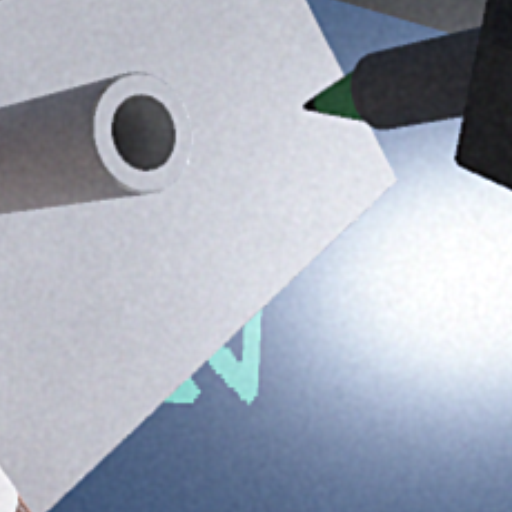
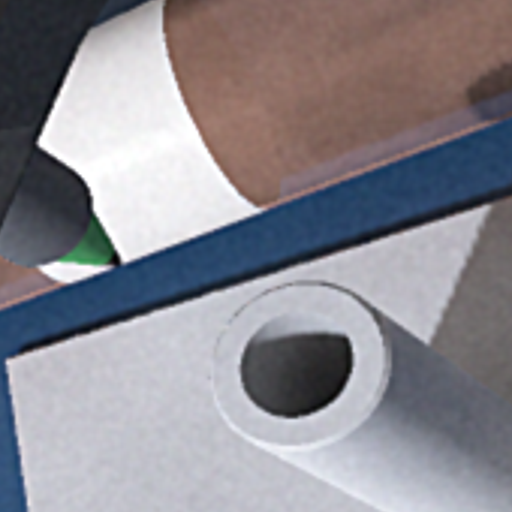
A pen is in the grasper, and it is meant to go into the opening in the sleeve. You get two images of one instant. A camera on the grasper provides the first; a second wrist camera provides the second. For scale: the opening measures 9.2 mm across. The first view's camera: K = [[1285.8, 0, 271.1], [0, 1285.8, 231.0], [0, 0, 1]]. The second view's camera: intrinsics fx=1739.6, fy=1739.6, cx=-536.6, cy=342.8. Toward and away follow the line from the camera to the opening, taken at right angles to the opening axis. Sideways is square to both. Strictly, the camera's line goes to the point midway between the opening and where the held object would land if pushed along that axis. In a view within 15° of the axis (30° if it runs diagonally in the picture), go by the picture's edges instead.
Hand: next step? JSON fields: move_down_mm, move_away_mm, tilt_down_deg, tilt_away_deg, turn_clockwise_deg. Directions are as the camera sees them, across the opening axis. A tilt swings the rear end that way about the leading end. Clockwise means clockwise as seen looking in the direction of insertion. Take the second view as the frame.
{"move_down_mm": -0.4, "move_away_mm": -0.6, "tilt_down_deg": 0, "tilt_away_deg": 0, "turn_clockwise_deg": 0}
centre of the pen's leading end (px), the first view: (305, 106)
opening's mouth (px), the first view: (144, 132)
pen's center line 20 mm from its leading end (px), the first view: (451, 76)
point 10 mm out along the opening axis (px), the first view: (193, 122)
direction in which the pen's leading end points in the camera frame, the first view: [-0.63, 0.06, 0.77]
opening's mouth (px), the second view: (295, 364)
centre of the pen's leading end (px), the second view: (117, 262)
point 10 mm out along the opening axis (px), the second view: (242, 331)
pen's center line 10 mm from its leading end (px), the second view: (47, 219)
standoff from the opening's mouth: 28.8 mm
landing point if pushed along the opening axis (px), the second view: (286, 365)
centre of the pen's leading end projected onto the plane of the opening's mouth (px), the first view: (146, 138)
